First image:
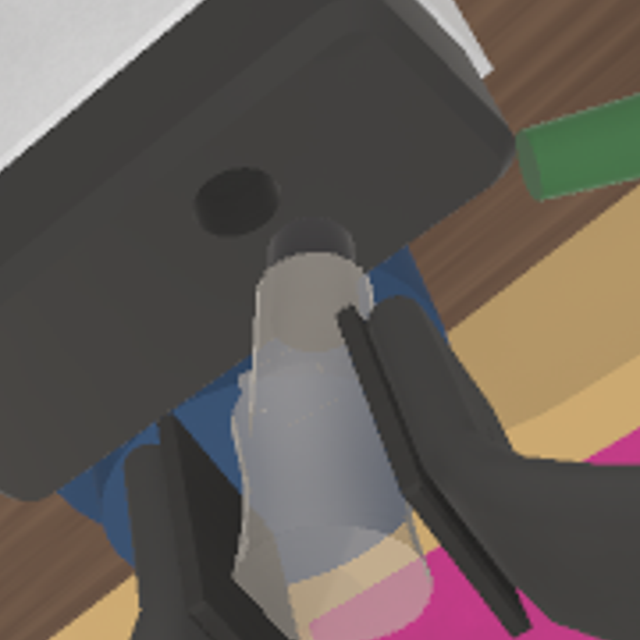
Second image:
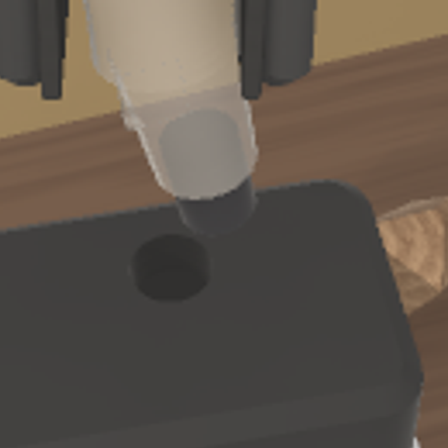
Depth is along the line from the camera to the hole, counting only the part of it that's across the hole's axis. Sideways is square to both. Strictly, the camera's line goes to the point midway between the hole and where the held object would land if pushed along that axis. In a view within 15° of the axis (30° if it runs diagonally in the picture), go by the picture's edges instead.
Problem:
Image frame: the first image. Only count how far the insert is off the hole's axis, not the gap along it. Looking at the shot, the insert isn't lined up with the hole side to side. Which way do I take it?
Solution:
Left
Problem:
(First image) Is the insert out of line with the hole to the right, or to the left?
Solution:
right
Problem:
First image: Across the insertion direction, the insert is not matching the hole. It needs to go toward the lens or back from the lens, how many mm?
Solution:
Back from the lens, 1 mm.
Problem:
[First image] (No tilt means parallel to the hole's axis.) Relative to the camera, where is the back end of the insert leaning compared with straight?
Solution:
Toward the camera
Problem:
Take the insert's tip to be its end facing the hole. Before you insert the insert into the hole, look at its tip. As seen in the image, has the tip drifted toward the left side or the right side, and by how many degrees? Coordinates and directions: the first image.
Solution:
The right side, 11 degrees
